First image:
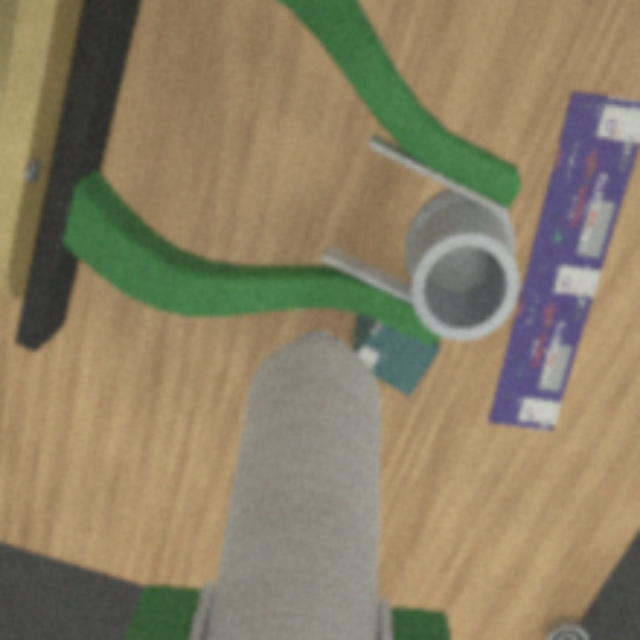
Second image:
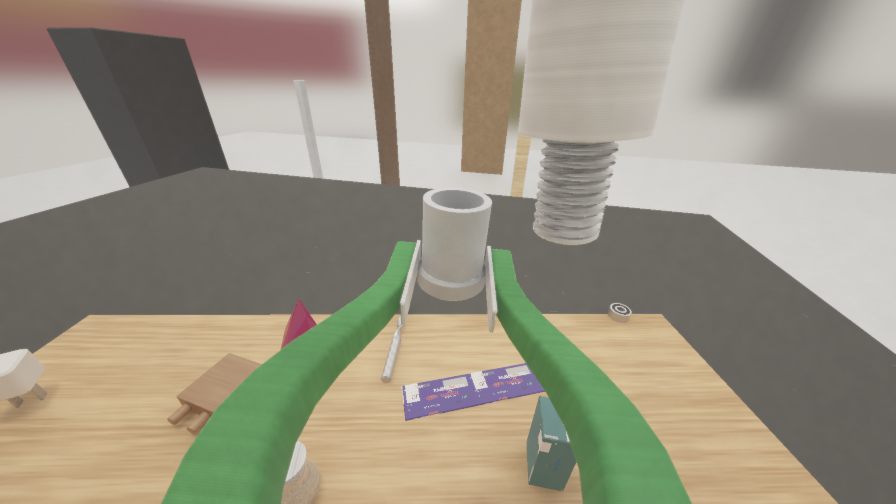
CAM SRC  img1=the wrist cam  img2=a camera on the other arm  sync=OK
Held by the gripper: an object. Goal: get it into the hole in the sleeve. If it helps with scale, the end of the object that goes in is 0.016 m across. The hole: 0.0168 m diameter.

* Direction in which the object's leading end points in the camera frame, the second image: [0.04, 0.87, 0.49]
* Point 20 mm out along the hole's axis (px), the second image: (463, 130)
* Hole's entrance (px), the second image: (457, 198)
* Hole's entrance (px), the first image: (465, 288)
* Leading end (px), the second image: (564, 231)
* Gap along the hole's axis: 1.6 mm
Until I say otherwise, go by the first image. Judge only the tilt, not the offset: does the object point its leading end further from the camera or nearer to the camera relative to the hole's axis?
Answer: Further
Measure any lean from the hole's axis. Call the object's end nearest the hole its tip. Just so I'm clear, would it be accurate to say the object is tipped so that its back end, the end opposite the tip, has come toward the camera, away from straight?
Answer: Yes
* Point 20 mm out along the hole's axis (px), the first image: (470, 325)
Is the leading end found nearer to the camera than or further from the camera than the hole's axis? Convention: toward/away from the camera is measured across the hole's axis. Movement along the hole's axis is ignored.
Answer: Further
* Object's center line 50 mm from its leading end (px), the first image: (309, 461)
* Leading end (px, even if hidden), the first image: (317, 366)
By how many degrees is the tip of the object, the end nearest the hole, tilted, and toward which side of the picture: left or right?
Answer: 3° to the left
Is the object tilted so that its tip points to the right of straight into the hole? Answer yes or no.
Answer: no
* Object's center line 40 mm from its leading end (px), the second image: (597, 34)
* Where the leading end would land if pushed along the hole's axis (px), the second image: (563, 236)
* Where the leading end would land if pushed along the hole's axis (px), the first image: (318, 363)
